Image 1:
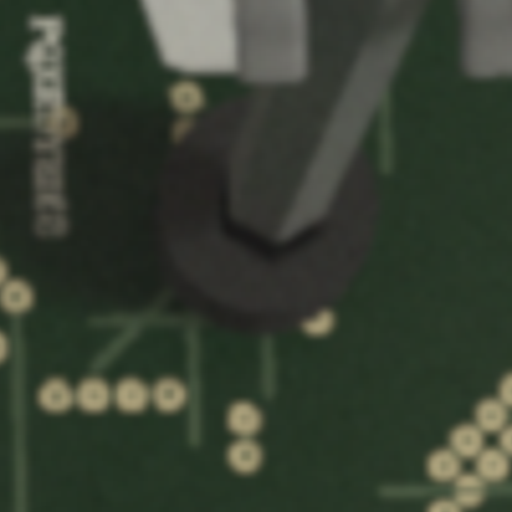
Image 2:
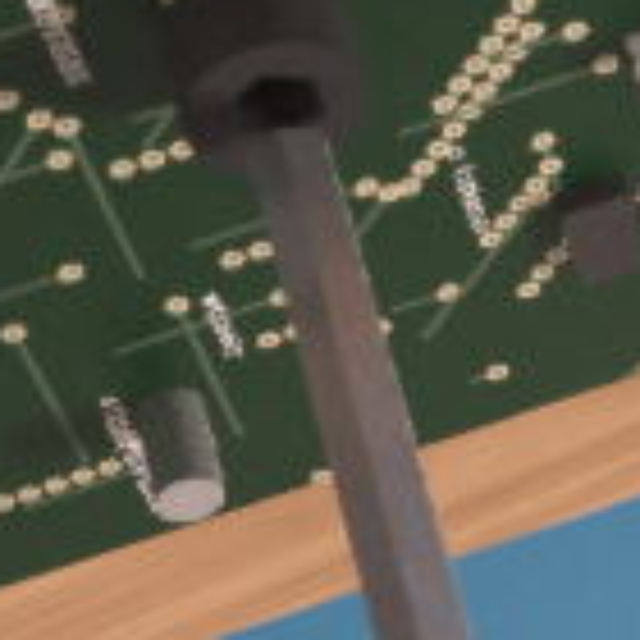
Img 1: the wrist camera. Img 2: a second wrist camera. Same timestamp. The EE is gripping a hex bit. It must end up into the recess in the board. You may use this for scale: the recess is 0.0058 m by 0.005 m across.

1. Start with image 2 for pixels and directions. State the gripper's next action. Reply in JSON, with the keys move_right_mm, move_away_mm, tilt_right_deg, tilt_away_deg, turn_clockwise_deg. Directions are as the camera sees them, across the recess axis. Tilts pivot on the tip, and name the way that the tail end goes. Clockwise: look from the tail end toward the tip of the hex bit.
{"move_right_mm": -0.1, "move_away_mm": 0.0, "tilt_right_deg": 0, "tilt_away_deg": 0, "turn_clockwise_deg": 0}
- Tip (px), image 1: (275, 191)
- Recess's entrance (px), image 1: (268, 203)
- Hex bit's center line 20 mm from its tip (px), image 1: (309, 107)
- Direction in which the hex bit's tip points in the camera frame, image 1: [-0.11, 0.04, 0.99]
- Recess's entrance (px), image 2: (274, 110)
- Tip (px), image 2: (287, 151)
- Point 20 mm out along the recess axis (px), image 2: (347, 369)
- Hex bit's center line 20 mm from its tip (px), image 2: (362, 417)
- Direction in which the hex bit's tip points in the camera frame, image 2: [-0.24, -0.71, 0.66]
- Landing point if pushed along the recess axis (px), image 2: (276, 110)
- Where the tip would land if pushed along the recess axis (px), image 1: (270, 204)
